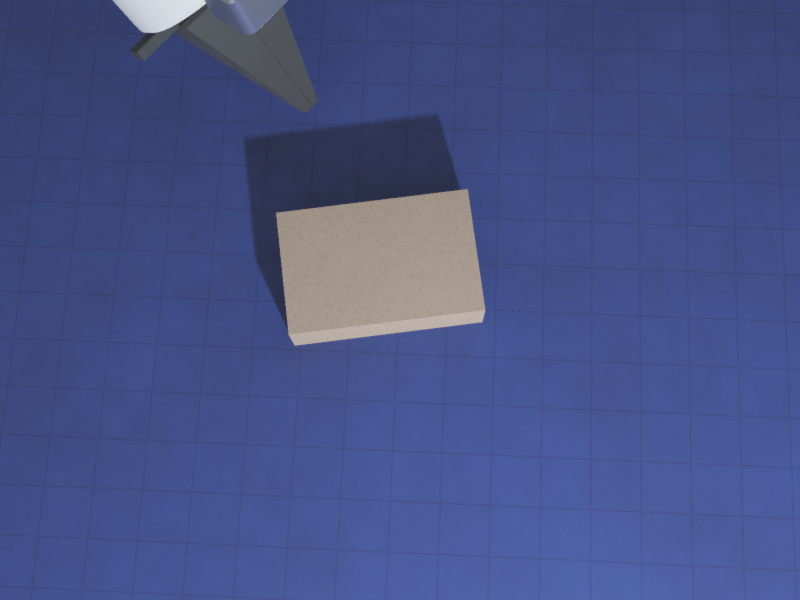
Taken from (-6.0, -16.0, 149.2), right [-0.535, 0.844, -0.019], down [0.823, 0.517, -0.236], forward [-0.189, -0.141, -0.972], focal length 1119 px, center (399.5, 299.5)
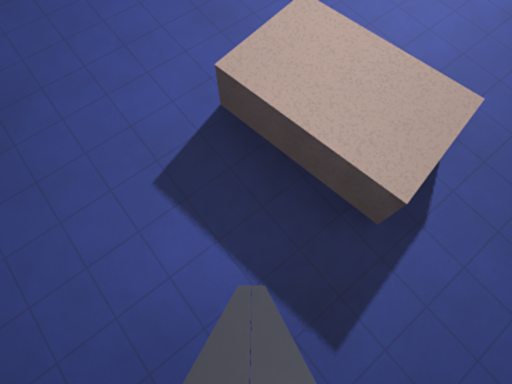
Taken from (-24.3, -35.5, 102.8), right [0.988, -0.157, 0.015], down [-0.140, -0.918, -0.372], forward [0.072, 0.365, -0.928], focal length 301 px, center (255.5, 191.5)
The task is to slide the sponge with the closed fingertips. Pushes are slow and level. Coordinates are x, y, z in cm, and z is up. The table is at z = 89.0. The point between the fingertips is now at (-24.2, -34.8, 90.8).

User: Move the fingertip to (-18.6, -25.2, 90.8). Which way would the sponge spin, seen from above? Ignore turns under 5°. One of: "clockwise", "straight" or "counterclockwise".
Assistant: clockwise
